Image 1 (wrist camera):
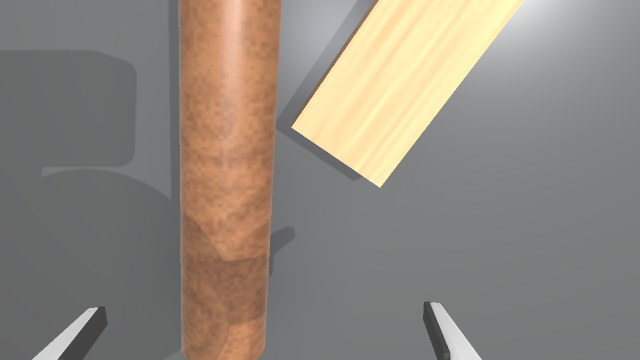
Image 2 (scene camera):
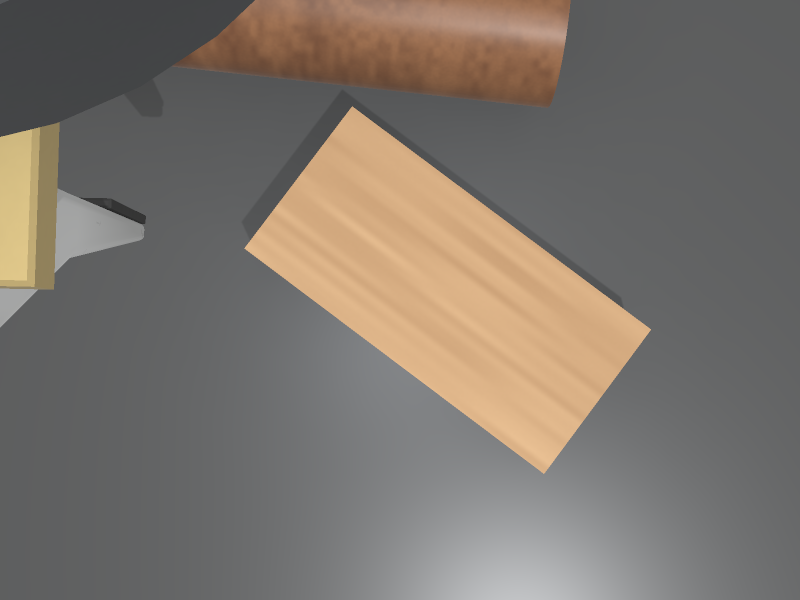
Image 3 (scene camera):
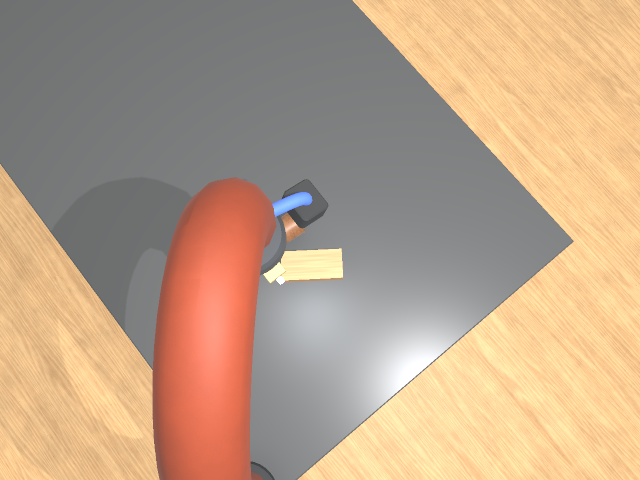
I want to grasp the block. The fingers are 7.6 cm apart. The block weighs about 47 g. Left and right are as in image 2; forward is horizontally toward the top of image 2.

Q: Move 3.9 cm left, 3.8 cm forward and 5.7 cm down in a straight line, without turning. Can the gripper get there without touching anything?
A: Yes
